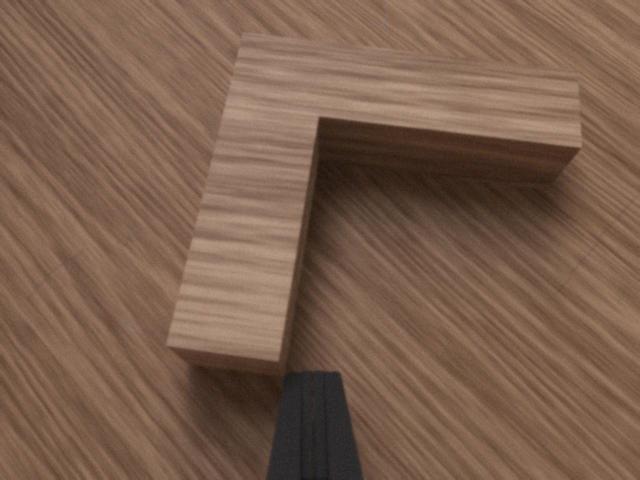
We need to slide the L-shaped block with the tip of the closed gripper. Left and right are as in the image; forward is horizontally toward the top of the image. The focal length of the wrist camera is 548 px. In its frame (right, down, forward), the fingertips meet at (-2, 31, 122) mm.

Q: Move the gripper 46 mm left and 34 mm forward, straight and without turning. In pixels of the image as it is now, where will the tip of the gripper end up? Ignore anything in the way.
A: (127, 240)

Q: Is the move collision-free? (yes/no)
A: no
